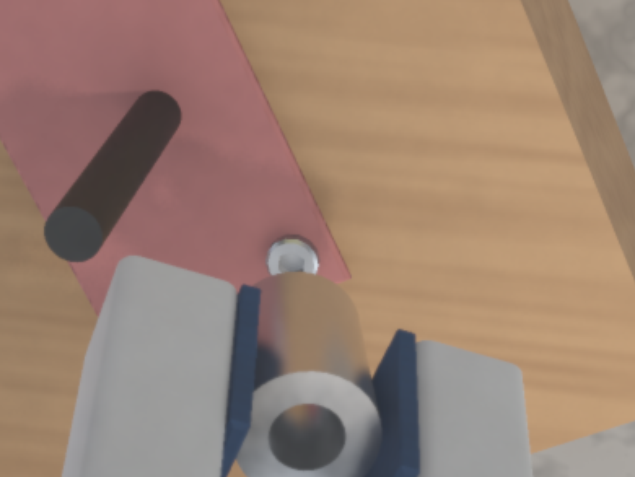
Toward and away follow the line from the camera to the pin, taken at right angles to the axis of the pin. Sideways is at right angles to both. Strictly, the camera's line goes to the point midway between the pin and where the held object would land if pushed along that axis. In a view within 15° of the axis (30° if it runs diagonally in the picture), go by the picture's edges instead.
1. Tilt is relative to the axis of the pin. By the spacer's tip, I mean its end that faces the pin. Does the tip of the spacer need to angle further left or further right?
Further right
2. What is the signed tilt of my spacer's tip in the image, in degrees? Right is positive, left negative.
-11°
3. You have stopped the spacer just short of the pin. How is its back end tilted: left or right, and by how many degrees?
Right, 11°
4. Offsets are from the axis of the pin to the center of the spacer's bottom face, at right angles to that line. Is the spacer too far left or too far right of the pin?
right
